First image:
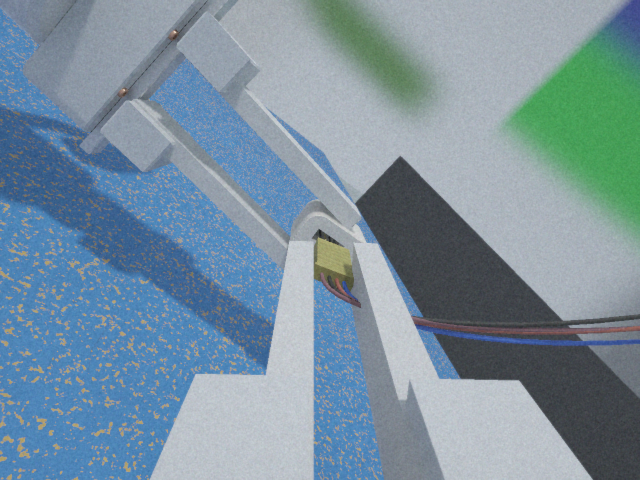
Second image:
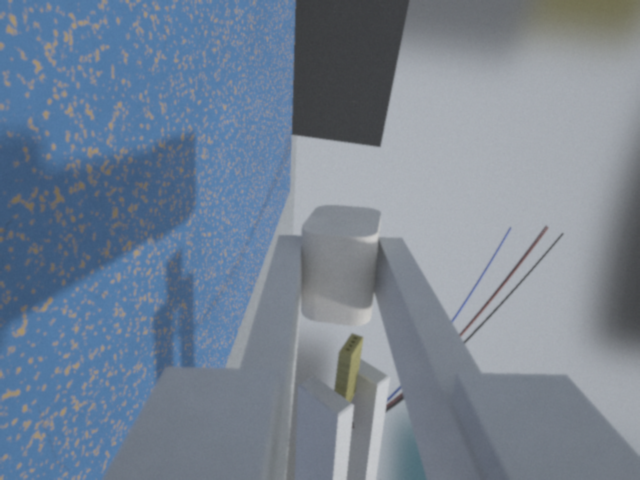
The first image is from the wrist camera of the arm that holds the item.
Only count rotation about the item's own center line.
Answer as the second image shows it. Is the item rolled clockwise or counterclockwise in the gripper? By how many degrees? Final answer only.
21 deg counterclockwise
